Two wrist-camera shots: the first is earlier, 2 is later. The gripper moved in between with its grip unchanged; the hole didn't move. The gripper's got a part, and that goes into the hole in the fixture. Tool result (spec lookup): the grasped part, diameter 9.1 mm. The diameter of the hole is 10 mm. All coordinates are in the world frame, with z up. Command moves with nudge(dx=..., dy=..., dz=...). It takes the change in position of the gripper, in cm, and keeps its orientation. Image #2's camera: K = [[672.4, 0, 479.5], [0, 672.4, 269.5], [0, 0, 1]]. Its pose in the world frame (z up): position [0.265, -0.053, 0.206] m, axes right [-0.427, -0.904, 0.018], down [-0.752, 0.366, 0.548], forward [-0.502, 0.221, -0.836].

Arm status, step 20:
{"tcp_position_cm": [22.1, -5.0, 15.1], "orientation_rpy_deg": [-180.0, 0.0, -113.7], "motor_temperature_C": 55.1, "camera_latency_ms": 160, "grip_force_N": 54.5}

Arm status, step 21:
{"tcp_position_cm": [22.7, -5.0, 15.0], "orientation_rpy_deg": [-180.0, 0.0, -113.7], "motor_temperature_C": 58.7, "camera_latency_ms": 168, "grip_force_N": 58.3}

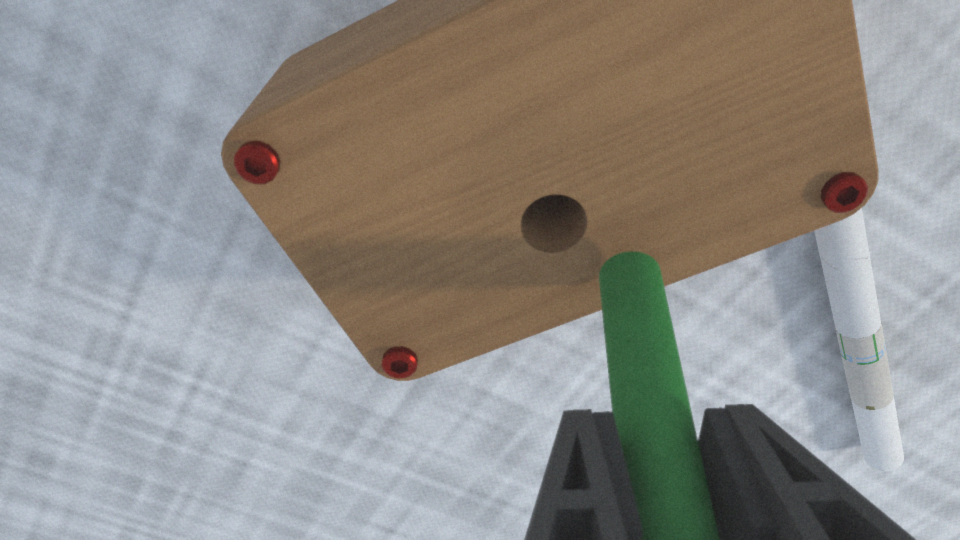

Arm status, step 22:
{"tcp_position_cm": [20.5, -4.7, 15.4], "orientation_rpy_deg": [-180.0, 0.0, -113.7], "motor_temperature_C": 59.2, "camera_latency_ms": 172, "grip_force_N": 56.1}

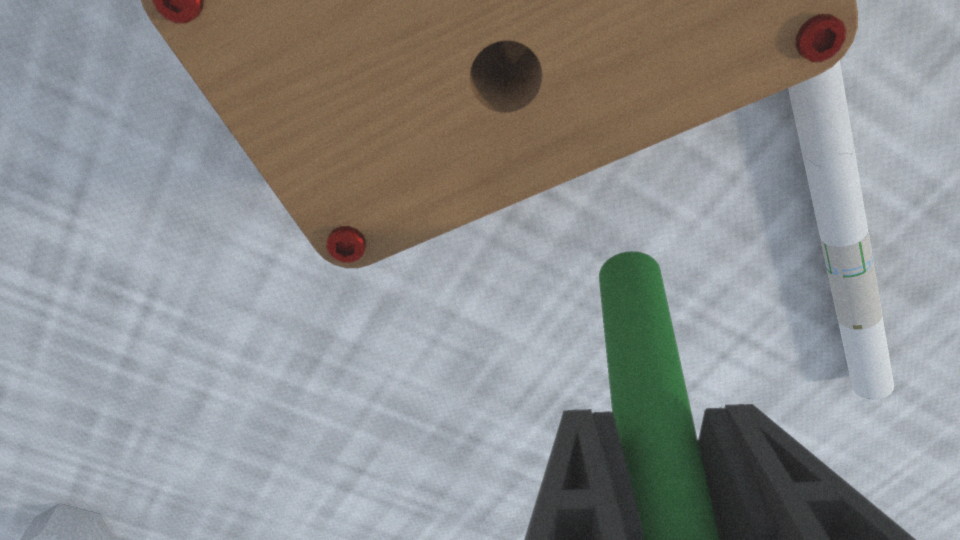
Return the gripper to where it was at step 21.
nudge(dx=2.2, dy=-0.3, dz=-0.4)
